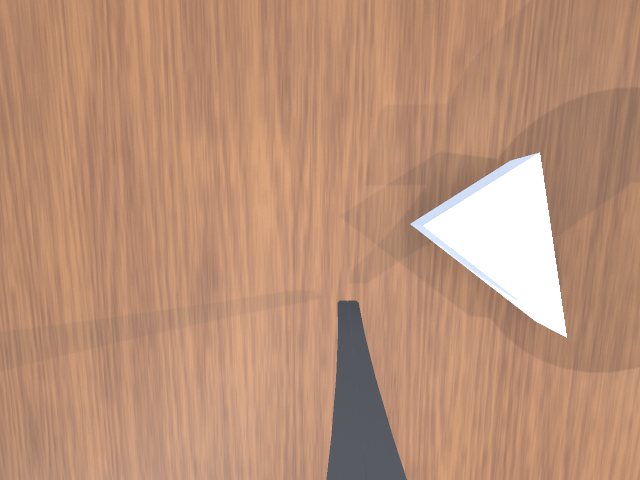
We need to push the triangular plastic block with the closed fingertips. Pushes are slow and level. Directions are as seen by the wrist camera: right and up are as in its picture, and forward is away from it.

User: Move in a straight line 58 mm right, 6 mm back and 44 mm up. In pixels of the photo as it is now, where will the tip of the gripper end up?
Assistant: (481, 204)

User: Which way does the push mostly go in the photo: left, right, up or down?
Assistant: right

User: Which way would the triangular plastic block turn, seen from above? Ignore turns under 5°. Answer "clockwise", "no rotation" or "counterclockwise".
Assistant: clockwise
